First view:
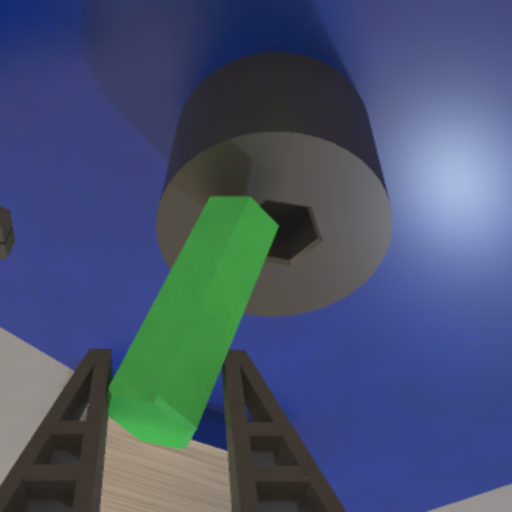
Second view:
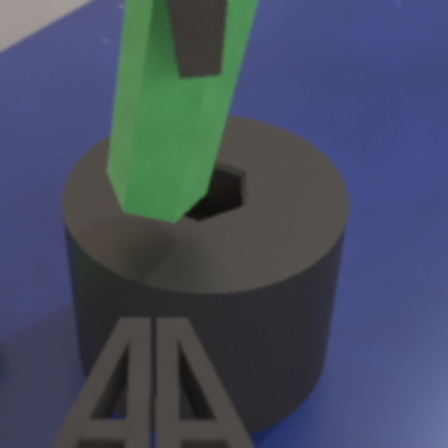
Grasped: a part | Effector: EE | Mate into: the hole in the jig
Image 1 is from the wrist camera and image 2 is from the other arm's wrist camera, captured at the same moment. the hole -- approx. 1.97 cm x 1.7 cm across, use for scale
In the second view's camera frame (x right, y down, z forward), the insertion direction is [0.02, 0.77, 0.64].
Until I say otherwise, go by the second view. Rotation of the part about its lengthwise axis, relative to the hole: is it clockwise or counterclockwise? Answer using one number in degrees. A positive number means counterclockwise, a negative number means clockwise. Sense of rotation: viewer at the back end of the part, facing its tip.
24

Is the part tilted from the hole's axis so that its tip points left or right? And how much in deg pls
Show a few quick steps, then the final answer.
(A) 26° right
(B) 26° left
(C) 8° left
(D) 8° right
Tip at (156, 185)
20 mm back along its center line: (169, 114)
If it were straight, that would be at (153, 94)
The difference has a component of 15.9 px right
At about 5.85 px/mm, that's 15.9 / 5.85 = 2.7 mm
Its back end leans asin(2.7 / 20) = 8° that way, so its tip points left
Final answer: C

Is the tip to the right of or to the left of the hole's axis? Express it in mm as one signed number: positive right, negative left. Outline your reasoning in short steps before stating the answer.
Tip at (156, 185), hole at (199, 186)
Gap along the axis ≈ 8.6 mm
Pushed straight in, it lands at (156, 220)
Its miss has a component of 43.0 px left
Scale that way ≈ 5.04 px/mm
Offset = 43.0 / 5.04 = 8.5 mm
Final answer: -8.5

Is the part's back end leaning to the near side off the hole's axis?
yes

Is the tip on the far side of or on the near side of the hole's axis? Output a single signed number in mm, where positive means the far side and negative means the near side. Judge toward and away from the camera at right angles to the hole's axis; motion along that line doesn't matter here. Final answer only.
-10.5
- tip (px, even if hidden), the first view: (239, 222)
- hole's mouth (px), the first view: (278, 234)
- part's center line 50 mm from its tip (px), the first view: (154, 406)
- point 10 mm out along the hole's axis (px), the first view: (279, 260)
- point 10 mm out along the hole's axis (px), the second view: (200, 146)
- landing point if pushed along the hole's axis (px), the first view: (241, 200)

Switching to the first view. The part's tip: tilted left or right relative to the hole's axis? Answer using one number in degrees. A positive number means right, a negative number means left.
16
